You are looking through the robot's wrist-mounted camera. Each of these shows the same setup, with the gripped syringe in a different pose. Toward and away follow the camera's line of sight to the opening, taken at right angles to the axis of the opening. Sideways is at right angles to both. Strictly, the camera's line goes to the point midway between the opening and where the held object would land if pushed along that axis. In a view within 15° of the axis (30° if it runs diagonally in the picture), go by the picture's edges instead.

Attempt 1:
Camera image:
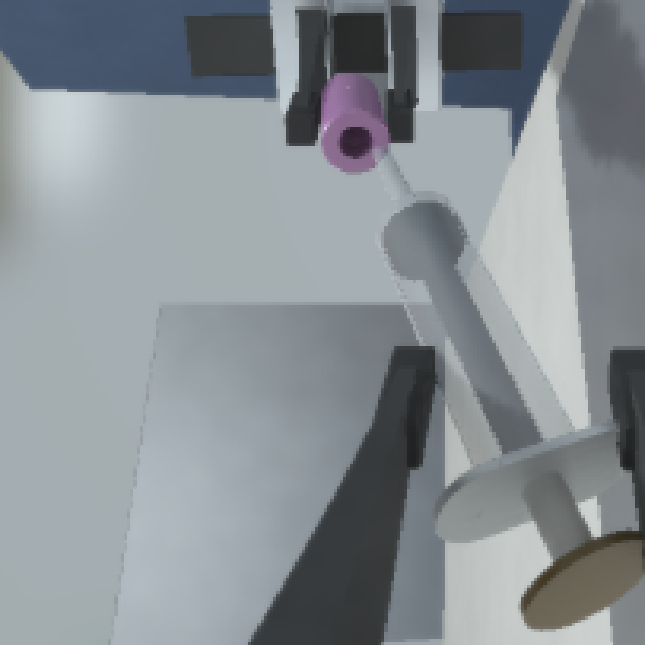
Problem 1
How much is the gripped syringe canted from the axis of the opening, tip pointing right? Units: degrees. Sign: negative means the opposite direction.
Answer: -9.5

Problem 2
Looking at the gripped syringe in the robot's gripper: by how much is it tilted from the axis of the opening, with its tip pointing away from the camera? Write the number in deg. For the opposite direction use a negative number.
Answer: -19.5
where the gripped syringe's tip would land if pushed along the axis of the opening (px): (376, 130)
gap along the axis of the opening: 15.7 mm

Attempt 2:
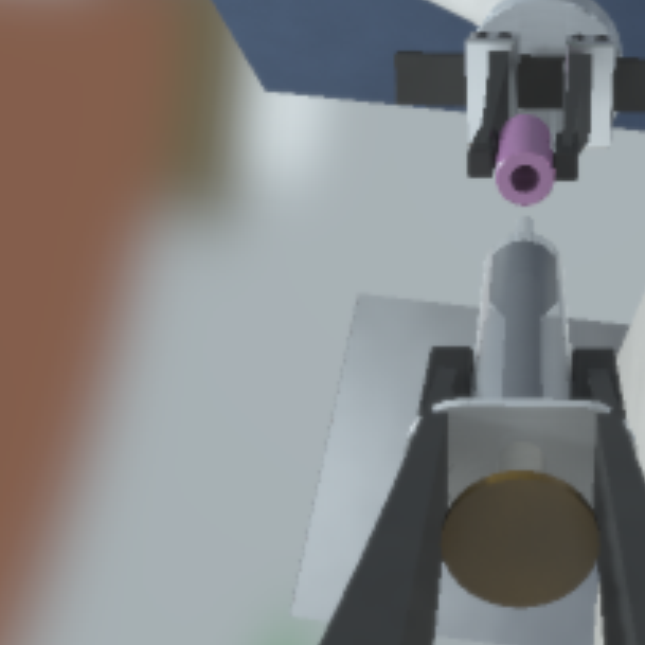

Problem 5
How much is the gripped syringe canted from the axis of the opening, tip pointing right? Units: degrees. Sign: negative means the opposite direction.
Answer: 0.0

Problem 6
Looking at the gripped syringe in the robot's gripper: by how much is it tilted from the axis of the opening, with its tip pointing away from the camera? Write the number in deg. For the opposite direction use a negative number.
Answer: 0.0
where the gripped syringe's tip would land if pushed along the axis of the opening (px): (524, 179)
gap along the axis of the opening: 28.3 mm

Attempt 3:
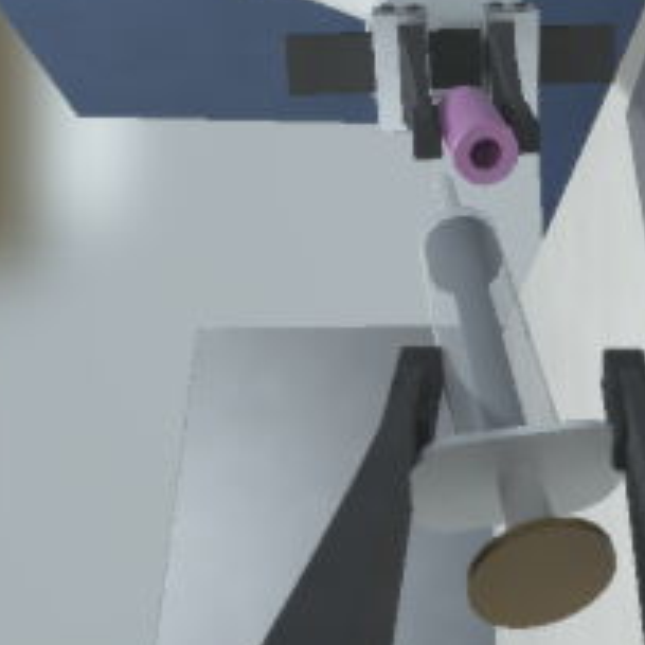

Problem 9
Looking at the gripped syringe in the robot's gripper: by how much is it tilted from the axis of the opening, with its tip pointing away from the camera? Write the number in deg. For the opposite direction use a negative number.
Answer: -10.6
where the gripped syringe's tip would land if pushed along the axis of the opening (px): (442, 174)
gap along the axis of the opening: 4.0 mm

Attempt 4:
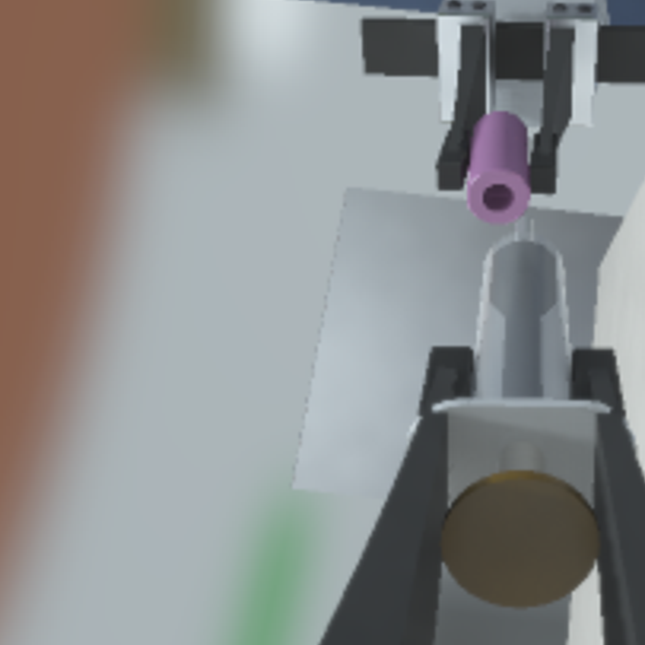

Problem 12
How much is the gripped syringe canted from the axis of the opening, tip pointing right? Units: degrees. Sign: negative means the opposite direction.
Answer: +1.0

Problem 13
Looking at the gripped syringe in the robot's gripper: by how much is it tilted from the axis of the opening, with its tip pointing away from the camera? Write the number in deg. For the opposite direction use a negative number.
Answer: +7.9
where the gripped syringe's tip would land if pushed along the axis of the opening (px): (523, 198)
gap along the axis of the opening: 11.3 mm

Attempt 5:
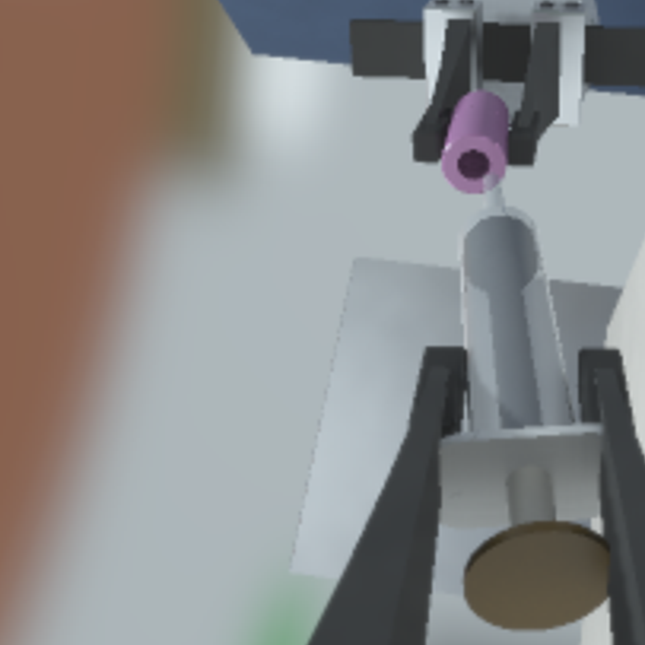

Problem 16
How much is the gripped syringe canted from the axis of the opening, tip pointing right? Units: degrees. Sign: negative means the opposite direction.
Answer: -6.9

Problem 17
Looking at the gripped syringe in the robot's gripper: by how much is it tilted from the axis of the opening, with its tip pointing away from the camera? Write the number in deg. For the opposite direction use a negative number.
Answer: -7.0
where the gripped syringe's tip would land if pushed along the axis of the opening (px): (493, 163)
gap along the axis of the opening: 10.1 mm

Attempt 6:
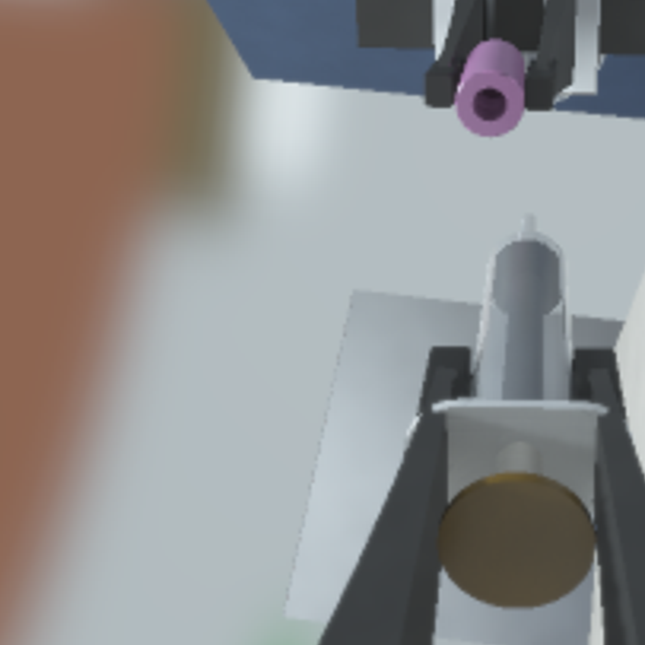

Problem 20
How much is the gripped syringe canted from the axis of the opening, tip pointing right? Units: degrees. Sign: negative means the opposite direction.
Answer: +0.9

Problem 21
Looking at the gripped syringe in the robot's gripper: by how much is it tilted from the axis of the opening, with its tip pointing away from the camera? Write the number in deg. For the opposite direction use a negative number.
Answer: -0.4
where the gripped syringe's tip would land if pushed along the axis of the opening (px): (529, 220)

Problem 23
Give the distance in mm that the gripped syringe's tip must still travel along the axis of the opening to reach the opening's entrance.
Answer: Unclear at this size: about 0 to 12 mm. A closer look would settle it.

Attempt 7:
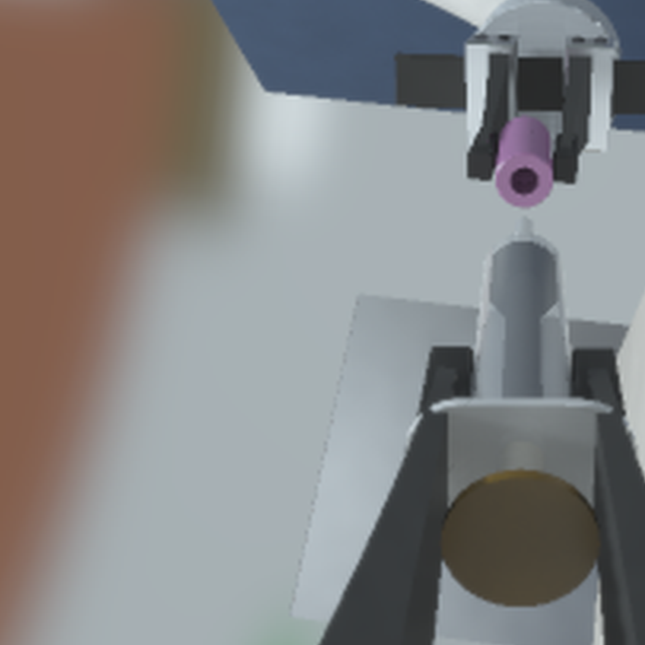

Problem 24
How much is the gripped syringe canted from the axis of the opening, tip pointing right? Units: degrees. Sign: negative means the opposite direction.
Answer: 0.0

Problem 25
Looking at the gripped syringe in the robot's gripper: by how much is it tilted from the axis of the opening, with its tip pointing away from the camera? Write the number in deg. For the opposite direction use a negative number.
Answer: +0.1
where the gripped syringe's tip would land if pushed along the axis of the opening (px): (524, 178)
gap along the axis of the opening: 29.6 mm

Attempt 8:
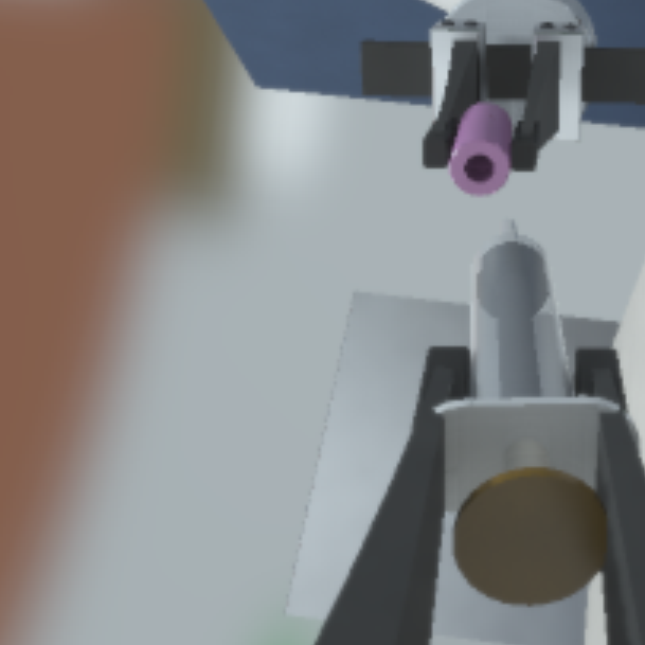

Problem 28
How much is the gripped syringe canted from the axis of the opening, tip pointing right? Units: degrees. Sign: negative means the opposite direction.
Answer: -3.0

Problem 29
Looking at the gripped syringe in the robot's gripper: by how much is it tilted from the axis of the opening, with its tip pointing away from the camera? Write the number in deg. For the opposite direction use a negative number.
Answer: +1.0
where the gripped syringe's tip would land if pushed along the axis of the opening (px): (509, 188)
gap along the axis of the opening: 22.7 mm
